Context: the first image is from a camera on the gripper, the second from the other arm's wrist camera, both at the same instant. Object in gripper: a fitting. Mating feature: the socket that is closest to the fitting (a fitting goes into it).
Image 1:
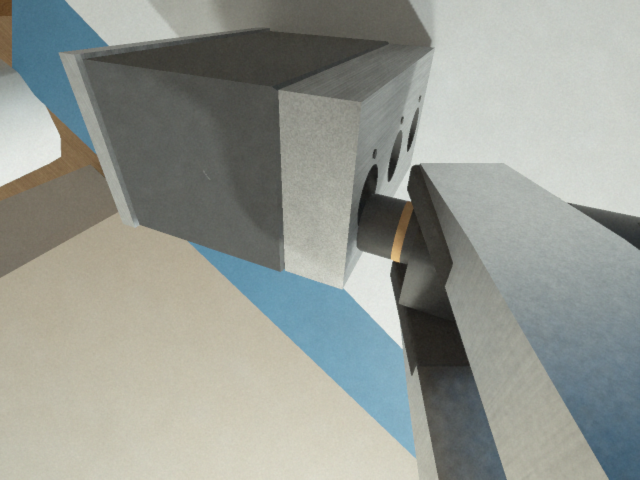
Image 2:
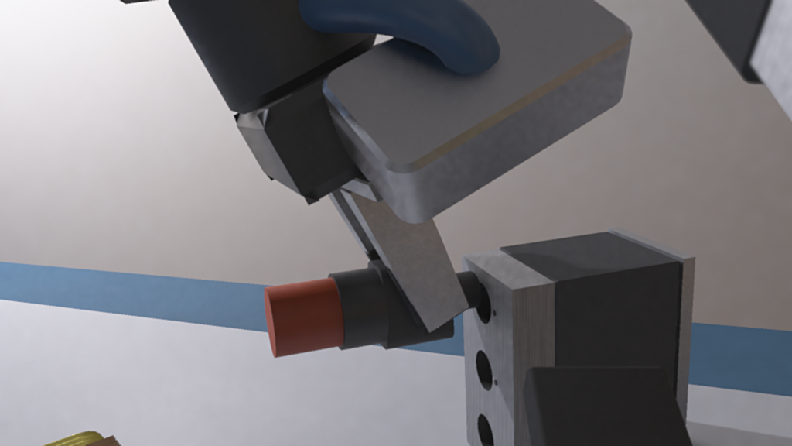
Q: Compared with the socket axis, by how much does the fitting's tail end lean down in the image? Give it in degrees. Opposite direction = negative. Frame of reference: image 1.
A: 0
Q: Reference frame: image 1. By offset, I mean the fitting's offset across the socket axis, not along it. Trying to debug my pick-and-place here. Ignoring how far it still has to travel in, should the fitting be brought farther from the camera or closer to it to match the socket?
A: Farther
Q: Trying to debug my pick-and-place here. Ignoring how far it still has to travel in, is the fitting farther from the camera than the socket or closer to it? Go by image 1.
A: Closer
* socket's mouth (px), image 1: (368, 196)
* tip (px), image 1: (365, 221)
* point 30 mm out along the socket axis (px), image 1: (511, 230)
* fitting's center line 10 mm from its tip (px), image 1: (410, 233)
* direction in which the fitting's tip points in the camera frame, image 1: [-0.91, -0.27, 0.31]
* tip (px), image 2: (474, 289)
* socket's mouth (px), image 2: (482, 303)
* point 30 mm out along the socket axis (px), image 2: (400, 317)
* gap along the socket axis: 1 mm
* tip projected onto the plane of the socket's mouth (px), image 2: (477, 288)
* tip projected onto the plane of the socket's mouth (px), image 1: (360, 220)
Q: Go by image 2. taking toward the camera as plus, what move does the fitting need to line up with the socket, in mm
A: +2 mm
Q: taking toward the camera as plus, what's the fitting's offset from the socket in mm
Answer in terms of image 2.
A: -2 mm
